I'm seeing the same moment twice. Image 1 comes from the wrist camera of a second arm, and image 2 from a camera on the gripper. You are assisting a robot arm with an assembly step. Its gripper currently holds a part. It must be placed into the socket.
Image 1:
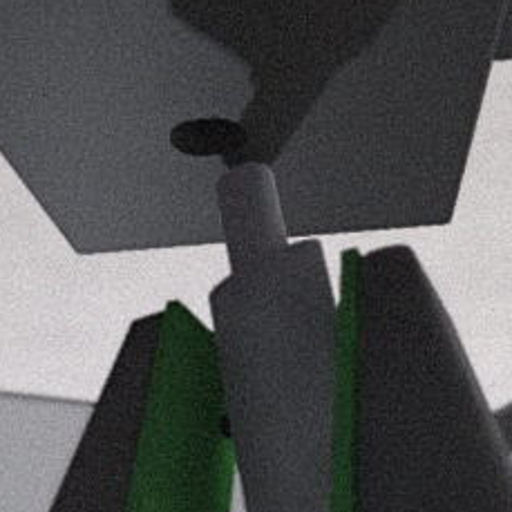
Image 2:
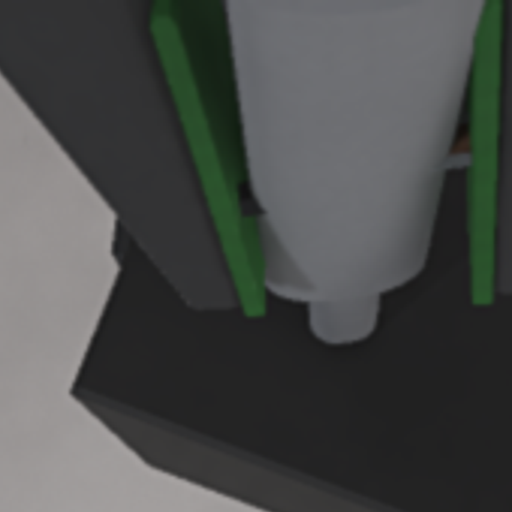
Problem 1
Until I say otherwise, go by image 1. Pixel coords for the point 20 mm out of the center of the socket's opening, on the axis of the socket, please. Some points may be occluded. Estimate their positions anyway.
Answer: (211, 383)
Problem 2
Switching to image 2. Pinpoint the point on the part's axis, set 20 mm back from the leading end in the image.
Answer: (350, 179)
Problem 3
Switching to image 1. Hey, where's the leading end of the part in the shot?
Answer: (243, 180)
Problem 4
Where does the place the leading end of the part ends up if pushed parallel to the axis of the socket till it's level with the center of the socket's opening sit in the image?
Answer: (243, 168)
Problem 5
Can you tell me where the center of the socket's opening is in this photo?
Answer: (207, 137)
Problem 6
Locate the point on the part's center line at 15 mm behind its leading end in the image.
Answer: (277, 345)
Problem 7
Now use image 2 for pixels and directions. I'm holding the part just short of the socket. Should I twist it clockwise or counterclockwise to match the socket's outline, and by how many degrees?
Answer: Clockwise, 33 degrees.
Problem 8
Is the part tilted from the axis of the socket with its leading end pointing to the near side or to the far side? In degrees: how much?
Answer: 4 degrees to the far side
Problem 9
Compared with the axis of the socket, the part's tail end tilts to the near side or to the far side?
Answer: Near side
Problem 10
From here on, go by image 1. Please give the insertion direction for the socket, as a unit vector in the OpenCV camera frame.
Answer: [-0.05, -0.95, 0.31]
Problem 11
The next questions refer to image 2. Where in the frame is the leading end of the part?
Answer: (342, 318)
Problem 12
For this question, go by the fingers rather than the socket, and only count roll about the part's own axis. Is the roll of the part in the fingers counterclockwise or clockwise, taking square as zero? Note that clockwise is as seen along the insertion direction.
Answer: Counterclockwise
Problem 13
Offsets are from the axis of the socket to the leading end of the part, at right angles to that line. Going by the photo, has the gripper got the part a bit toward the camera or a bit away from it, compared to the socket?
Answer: A bit toward the camera, 5 mm.
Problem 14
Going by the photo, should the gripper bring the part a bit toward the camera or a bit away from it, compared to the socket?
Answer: A bit away from the camera, 5 mm.
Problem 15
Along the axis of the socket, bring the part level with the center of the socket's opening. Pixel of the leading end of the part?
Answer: (344, 324)
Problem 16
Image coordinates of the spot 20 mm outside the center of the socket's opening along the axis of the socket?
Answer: (297, 95)
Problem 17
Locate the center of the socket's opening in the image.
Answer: (339, 264)
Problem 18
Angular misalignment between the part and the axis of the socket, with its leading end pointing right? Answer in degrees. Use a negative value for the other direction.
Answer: -7
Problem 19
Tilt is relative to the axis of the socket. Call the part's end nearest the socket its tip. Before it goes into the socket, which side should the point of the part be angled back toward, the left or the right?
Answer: It should be angled back toward the right.
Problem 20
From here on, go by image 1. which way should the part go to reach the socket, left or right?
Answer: left
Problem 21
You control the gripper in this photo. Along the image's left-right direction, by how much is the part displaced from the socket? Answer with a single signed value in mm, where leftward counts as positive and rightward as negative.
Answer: -3 mm
